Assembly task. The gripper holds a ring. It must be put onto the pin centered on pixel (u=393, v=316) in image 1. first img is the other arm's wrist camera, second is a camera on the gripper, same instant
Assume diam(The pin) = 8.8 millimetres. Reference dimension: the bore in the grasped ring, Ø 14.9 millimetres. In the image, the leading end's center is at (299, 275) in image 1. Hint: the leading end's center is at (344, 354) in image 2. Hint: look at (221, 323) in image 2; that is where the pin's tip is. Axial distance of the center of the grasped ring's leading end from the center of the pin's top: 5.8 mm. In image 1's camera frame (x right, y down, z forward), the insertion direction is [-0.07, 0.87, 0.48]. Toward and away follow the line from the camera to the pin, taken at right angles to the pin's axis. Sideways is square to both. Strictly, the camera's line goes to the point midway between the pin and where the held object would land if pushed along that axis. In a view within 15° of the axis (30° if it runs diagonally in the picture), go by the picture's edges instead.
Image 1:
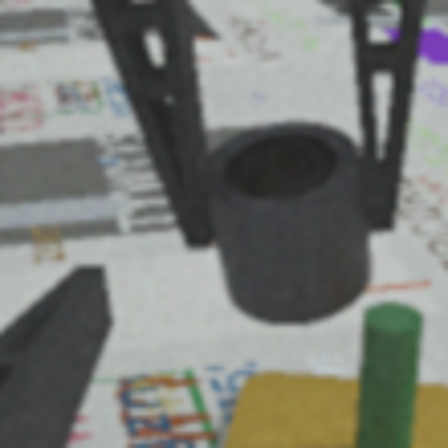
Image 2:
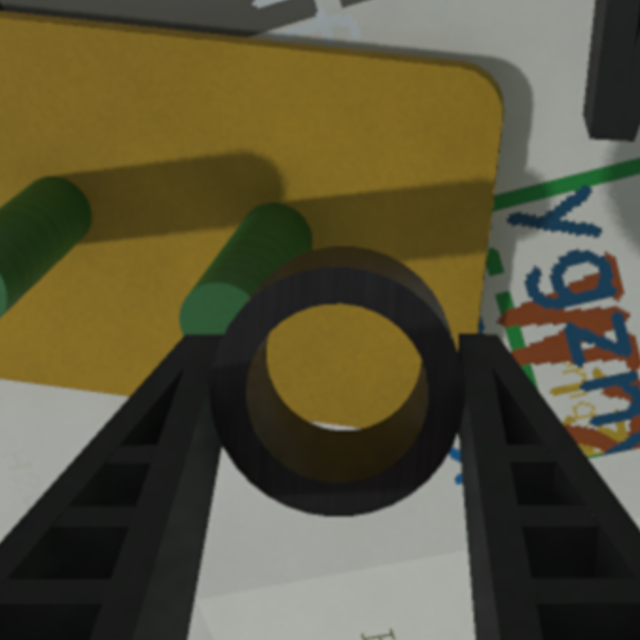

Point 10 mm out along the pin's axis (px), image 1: (398, 252)
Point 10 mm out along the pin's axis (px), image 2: (194, 365)

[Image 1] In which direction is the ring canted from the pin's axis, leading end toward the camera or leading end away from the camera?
Away
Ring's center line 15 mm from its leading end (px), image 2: (338, 385)
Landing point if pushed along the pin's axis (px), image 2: (354, 330)

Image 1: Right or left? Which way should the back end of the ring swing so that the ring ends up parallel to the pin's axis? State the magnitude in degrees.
Right, 8°

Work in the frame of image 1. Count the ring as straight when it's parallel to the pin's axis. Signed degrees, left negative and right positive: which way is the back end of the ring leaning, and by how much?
-8°
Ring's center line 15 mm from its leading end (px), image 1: (285, 189)
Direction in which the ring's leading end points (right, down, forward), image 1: [0.06, 0.72, 0.70]
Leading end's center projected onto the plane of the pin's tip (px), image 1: (298, 312)
